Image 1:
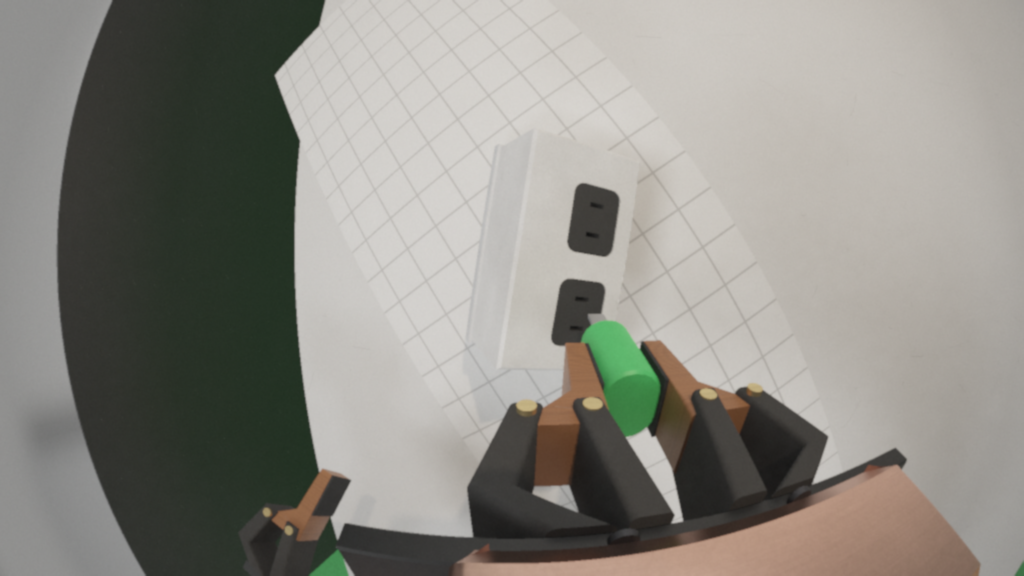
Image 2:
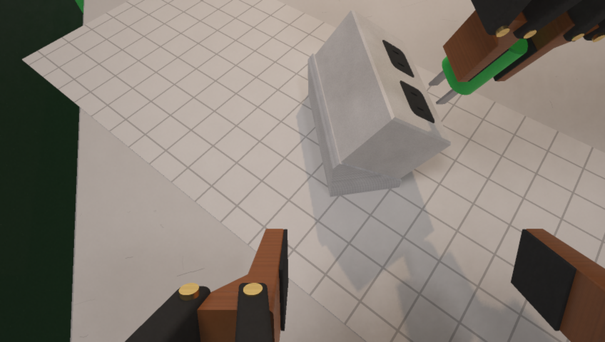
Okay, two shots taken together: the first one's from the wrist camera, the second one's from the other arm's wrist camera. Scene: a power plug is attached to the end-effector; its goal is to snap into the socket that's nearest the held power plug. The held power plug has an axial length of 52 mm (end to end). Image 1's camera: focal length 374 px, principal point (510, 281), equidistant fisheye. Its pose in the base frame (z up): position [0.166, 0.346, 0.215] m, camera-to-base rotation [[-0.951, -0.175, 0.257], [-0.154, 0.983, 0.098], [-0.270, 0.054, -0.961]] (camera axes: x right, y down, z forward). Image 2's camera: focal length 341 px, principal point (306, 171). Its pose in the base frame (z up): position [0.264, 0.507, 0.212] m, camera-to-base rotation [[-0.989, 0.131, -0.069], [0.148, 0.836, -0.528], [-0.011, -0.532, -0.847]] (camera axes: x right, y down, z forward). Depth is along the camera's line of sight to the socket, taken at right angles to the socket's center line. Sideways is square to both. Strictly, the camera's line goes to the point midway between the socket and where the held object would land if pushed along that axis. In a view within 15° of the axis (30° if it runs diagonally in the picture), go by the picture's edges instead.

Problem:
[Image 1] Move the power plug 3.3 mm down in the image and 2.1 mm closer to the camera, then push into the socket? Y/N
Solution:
No. That move goes the wrong way. Swing the power plug's rear end 17° up in the image and 13° farther from the camera, pivoting on its tip. Turn it 11° clockwise, as seen from its rear end. Move the power plug 3.3 mm up in the image and 2.1 mm closer to the camera. Then slide it straight in.
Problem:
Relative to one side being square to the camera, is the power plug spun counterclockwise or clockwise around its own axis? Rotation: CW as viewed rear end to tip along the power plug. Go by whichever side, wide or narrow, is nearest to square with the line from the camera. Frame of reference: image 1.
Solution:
Clockwise
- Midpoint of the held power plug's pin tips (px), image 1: (594, 329)
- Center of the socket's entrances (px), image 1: (579, 314)
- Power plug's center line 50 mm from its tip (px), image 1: (628, 404)
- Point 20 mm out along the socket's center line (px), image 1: (605, 325)
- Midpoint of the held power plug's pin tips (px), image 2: (436, 94)
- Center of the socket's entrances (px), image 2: (417, 101)
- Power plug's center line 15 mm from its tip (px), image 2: (453, 79)
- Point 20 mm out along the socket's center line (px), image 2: (444, 79)
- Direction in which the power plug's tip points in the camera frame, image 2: [-0.32, 0.36, 0.88]
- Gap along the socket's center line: 11.7 mm
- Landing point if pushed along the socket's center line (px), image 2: (420, 106)
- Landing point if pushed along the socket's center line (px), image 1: (579, 322)
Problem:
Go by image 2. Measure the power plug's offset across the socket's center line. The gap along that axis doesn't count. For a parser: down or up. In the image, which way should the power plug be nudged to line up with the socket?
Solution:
up
